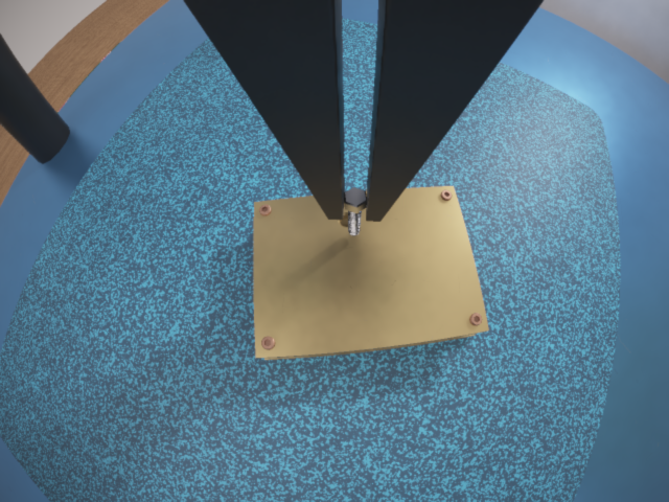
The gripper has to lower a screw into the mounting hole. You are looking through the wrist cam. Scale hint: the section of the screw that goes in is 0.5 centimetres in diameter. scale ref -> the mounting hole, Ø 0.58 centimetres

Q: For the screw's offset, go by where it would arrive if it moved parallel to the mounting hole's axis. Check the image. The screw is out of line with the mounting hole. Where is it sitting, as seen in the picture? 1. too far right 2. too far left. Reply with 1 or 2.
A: 1
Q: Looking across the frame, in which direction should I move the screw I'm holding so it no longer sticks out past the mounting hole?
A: To the left.
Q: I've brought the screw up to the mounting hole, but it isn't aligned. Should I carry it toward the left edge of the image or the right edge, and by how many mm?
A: The left edge, 3.5 mm
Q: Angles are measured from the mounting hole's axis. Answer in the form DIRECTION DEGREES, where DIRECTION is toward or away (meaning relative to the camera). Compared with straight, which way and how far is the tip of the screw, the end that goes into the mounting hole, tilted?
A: toward 3
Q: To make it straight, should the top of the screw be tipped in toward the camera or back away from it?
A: It should be tipped 3 degrees in toward the camera.
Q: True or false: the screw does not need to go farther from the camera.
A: False
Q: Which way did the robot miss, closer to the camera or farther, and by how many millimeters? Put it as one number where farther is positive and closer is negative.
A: -6.9 mm
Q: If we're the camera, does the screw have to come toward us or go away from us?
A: away from us
